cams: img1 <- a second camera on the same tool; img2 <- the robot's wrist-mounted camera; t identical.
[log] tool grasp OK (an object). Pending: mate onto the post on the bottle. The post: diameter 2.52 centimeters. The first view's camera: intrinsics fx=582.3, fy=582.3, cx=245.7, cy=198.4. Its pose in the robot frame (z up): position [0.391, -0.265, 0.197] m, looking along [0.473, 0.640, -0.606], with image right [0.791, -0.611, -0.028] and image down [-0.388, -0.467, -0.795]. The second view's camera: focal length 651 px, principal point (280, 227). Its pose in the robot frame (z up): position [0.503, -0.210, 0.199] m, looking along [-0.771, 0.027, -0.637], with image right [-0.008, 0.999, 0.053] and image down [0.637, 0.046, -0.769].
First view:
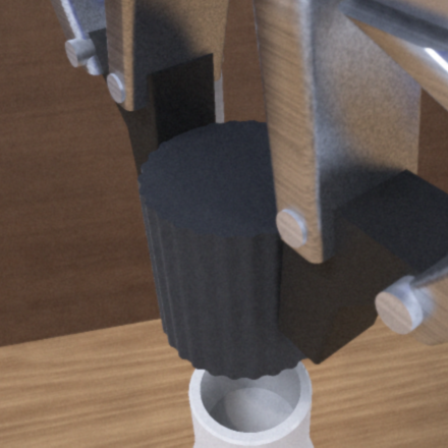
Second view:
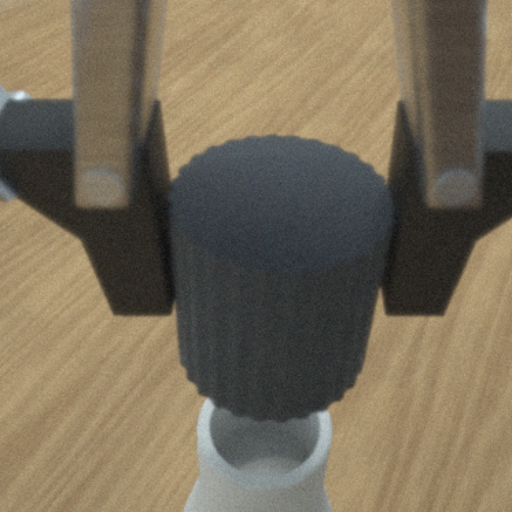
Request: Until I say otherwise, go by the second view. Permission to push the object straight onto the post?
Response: Yes. It's lined up and straight, so guide it straight on.
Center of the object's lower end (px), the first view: (245, 308)
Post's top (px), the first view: (250, 386)
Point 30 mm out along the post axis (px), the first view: (246, 282)
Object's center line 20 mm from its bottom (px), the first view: (242, 222)
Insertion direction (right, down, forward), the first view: [0.03, 0.79, 0.61]
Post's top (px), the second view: (265, 424)
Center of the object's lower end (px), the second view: (272, 342)
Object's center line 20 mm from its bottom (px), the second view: (278, 250)
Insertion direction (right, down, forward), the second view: [-0.05, 0.77, 0.64]
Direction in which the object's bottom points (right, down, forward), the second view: [-0.05, 0.77, 0.64]
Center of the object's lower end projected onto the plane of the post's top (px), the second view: (266, 424)
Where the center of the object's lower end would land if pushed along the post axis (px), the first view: (249, 385)
